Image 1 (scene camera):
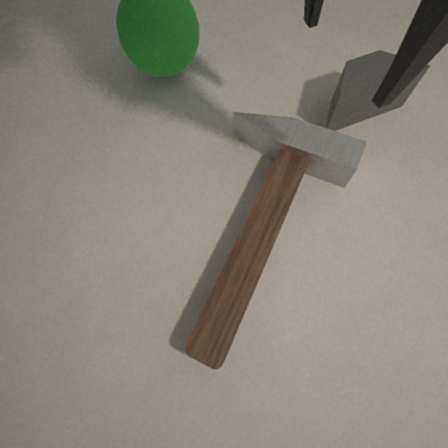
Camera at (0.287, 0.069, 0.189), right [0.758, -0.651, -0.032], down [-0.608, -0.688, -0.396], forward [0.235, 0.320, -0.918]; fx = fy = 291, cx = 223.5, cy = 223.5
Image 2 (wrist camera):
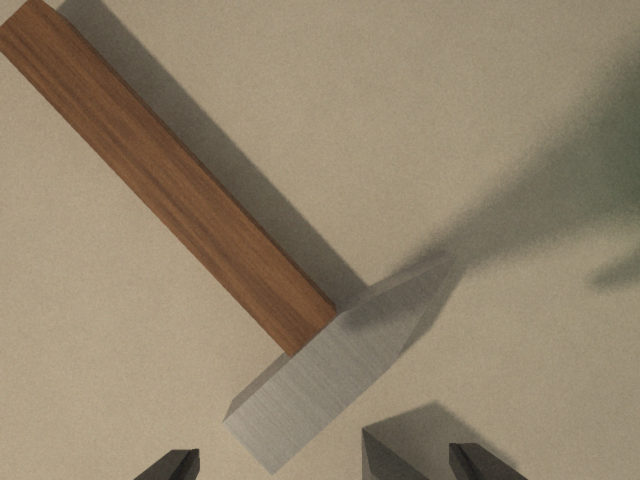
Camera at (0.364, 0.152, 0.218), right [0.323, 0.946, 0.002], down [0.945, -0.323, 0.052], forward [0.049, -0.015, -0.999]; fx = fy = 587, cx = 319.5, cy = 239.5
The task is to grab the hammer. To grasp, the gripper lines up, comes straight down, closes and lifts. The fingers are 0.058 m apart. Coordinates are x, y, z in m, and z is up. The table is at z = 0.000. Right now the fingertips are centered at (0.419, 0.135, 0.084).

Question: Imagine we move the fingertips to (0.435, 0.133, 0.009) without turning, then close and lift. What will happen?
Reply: A finger hits the hammer on the way in.

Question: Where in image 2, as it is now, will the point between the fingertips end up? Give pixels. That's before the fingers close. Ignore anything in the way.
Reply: (331, 412)

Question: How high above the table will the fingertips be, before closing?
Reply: 0.009 m

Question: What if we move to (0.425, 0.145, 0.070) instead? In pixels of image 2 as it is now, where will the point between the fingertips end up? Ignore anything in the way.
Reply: (370, 443)

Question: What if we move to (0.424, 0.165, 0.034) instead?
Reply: (418, 377)

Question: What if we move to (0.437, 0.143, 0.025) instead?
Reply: (364, 425)

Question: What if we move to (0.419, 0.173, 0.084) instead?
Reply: (481, 403)
